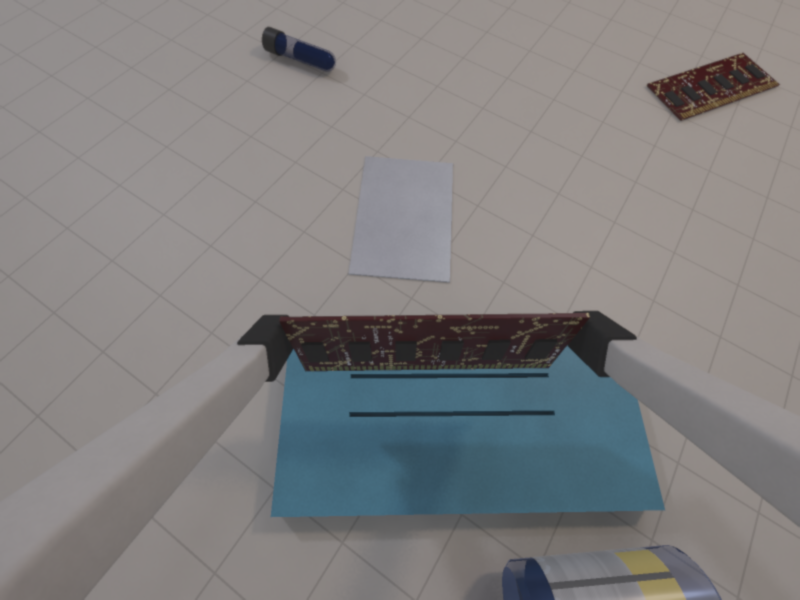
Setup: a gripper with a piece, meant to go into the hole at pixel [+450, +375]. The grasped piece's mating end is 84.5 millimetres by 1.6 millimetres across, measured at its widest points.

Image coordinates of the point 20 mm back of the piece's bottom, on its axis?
(431, 341)
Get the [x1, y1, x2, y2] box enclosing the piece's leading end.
[311, 364, 542, 371]
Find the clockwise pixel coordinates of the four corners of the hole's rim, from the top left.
(354, 374), (544, 373), (545, 377), (354, 378)
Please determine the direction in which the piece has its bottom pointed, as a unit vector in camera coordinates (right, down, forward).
[0.00, 0.55, 0.84]
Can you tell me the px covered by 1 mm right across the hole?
2.3
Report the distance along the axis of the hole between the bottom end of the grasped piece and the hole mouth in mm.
30.5 mm
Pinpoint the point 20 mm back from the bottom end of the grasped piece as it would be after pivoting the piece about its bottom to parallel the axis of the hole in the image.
(433, 352)
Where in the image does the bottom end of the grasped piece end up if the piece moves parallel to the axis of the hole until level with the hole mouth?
(420, 384)
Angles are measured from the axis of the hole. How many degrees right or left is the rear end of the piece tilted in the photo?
1.7° left.
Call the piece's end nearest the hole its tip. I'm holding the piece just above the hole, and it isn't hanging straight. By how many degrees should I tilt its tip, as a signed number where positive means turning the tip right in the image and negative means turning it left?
-1.7°
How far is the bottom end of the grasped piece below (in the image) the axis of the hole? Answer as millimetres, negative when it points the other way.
3.8
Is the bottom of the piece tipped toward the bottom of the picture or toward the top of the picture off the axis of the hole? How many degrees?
10.1° down
